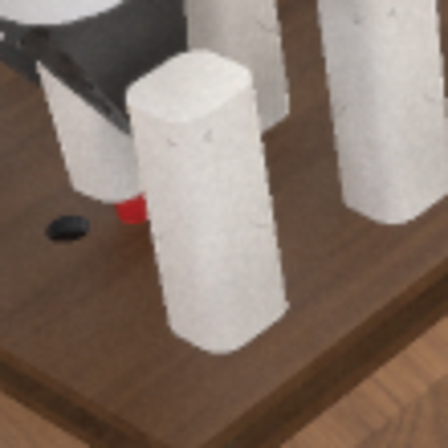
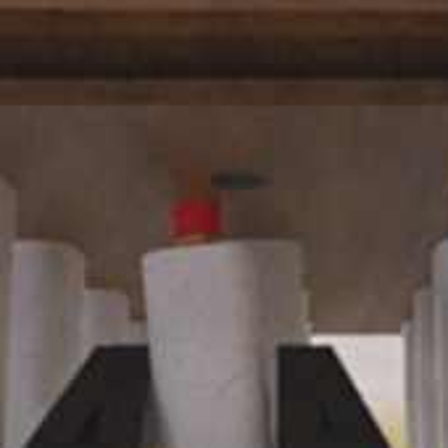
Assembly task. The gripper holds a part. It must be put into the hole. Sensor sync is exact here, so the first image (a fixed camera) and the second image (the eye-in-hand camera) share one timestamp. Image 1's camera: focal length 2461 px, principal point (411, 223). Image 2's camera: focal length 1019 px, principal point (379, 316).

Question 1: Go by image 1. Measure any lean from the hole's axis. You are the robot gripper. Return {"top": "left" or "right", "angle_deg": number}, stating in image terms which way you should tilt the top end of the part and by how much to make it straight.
{"top": "right", "angle_deg": 4}

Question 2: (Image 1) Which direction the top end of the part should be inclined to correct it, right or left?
It should be inclined to the right.

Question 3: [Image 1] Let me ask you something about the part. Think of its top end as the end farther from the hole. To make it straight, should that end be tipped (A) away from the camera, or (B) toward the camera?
B

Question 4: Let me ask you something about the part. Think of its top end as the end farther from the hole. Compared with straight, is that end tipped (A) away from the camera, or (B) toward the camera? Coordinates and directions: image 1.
A

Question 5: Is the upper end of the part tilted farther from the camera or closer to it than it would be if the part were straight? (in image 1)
farther

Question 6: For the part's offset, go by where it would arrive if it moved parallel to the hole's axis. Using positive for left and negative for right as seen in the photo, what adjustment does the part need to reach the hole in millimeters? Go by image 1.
+7 mm

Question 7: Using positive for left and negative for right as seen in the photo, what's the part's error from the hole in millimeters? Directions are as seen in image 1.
-7 mm

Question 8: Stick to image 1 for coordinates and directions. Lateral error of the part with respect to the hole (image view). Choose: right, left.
Right
